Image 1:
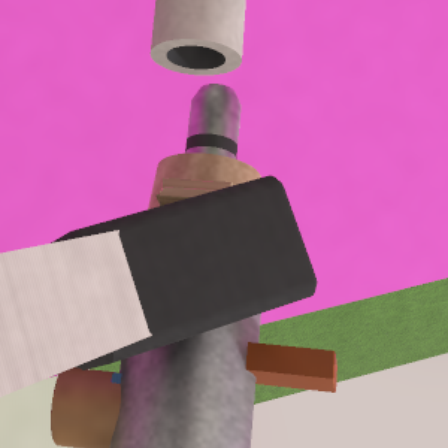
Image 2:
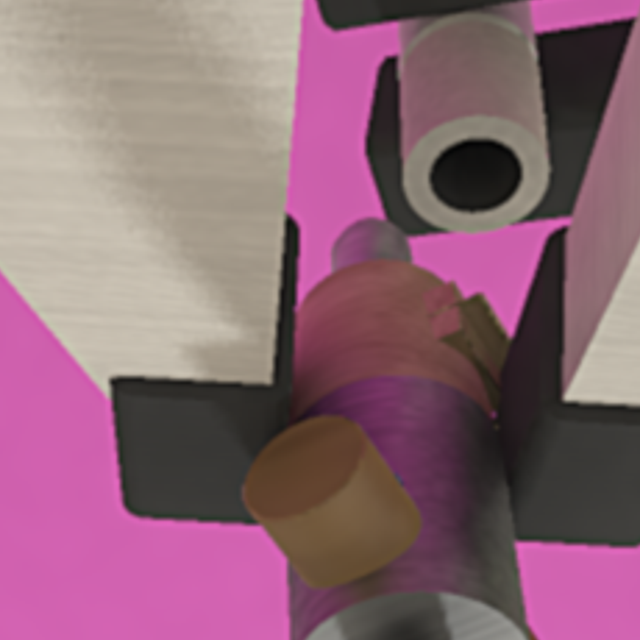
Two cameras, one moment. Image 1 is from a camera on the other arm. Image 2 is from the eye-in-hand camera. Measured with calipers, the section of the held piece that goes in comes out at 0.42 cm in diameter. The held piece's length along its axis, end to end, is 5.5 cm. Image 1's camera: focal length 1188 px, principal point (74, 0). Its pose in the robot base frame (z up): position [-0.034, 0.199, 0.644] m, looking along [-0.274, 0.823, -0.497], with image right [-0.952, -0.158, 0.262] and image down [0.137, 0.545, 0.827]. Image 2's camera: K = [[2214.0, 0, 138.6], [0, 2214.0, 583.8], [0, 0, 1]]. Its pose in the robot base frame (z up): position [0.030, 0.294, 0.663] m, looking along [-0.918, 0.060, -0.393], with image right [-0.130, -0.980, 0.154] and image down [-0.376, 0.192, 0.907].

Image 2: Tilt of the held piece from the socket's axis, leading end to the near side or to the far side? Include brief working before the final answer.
If it were straight, the held piece would be seen about 38° from end-on
It's seen about 36° from end-on
Its back end leans 38 - 36 = 2° to the near side, so its leading end points to the far side
Answer: Far side

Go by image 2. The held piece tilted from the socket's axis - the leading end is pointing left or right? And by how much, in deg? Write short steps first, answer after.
Leading end at (369, 241)
20 mm back along its center line: (394, 496)
If it were straight, that would be at (374, 511)
The difference has a component of 21.0 px right
At about 21.73 px/mm, that's 21.0 / 21.73 = 1.0 mm
Its back end leans asin(1.0 / 20) = 3° that way, so its leading end points left
Answer: 3 deg left

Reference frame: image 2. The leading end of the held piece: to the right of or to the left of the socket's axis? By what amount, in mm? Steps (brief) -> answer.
Leading end at (369, 241), socket at (475, 175)
Gap along the axis ≈ 0.2 mm
Pushed straight in, it lands at (369, 238)
Its miss has a component of 108.9 px left
Scale that way ≈ 19.44 px/mm
Offset = 108.9 / 19.44 = 5.6 mm
Answer: 5.6 mm left

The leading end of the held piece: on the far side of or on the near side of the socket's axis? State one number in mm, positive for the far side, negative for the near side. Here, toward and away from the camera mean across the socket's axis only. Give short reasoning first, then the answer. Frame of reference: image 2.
Image 2: leading end at (369, 241), socket at (475, 175)
Image 1: leading end at (217, 91), socket at (195, 57)
Let g be the gap along the axis, d the offset away from image 2's camera, and s the offset to the right in image 2
s ≈ -5.6 mm
In image 2 it looks 2.8 mm out along the axis: 0.6 g + 0.8 d + 0.03 s = 2.8
In image 1 it looks 2.7 mm out along the axis: 0.92 g + 0.1 d - 0.38 s = 2.7
Solving: g = 0.2 mm, d = 3.5 mm
Answer: +3.5

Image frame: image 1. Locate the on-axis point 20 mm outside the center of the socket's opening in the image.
(175, 307)

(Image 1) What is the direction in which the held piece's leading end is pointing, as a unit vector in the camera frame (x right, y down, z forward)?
[0.15, -0.87, 0.47]

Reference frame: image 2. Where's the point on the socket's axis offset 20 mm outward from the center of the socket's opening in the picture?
(495, 445)

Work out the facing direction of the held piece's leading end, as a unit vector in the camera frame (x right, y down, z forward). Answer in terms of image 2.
[0.02, -0.70, 0.71]

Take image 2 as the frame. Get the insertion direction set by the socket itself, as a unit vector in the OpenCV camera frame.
[0.06, -0.73, 0.68]

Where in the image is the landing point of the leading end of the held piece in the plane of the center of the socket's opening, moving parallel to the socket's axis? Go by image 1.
(217, 88)
